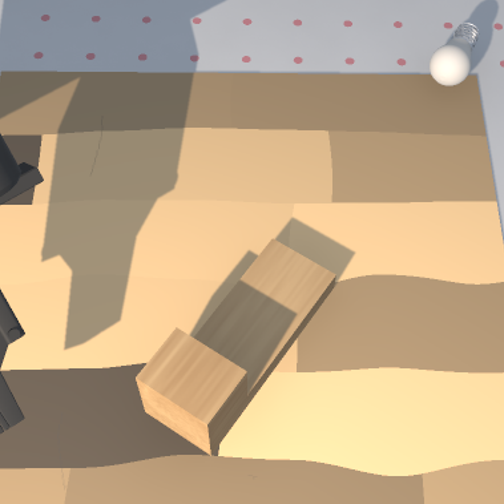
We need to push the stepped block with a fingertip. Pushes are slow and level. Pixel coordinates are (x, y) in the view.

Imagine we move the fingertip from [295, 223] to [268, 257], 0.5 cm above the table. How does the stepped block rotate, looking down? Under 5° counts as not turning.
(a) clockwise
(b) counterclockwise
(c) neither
c
